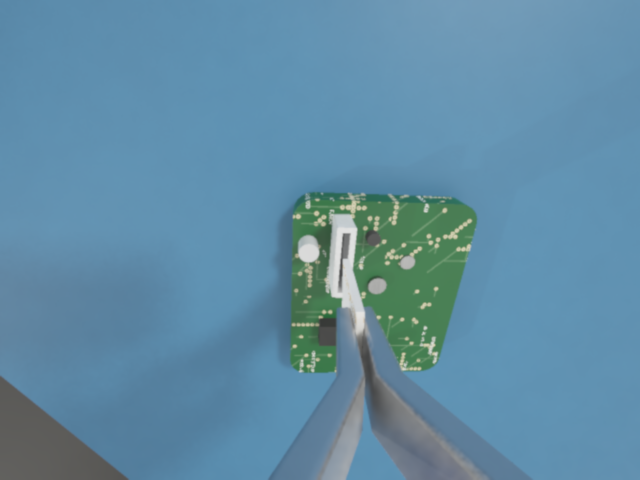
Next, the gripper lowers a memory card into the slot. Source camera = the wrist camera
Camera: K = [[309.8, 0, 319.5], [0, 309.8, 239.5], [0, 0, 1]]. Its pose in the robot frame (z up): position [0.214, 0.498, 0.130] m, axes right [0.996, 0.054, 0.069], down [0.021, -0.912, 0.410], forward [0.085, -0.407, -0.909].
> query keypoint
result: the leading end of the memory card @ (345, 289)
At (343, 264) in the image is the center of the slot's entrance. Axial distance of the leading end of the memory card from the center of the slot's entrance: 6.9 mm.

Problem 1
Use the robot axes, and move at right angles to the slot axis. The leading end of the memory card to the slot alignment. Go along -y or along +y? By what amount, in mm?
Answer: 6 mm +y
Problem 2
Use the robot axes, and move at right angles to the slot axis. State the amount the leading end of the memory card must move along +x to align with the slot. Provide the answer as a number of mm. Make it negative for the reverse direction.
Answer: 0
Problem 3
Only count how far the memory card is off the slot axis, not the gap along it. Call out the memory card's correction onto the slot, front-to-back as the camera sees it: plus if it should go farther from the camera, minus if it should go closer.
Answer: -6 mm
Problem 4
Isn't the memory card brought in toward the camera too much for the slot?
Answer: No
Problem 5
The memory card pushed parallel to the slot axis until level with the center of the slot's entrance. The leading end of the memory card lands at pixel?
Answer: (342, 279)
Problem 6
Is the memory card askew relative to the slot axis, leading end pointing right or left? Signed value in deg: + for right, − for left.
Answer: 1
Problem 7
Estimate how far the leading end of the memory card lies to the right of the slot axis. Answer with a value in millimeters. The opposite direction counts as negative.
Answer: -2
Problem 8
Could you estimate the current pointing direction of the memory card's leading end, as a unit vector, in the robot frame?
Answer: [0.04, -0.06, -1.00]
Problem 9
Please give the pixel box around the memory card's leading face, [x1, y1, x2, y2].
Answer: [341, 258, 349, 318]
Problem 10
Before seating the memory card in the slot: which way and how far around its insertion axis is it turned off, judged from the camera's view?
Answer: counterclockwise 3°
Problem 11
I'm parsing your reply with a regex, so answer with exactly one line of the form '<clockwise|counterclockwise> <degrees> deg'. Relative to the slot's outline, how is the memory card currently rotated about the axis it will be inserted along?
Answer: counterclockwise 3 deg
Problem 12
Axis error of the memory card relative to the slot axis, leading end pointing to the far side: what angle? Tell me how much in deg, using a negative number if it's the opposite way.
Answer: 4
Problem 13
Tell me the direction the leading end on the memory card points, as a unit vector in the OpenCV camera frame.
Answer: [-0.03, -0.35, 0.93]
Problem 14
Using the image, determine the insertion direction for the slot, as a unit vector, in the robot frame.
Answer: [0.00, 0.00, -1.00]
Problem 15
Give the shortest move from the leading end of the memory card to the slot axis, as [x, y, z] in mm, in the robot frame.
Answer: [-0.2, 6.4, 0.0]
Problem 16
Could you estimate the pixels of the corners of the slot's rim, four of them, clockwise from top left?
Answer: (342, 232), (350, 233), (344, 293), (337, 292)
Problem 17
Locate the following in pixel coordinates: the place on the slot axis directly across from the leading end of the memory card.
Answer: (346, 273)
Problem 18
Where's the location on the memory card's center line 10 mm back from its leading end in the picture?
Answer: (348, 305)
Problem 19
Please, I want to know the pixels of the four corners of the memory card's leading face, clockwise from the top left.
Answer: (343, 258), (349, 258), (347, 318), (341, 318)
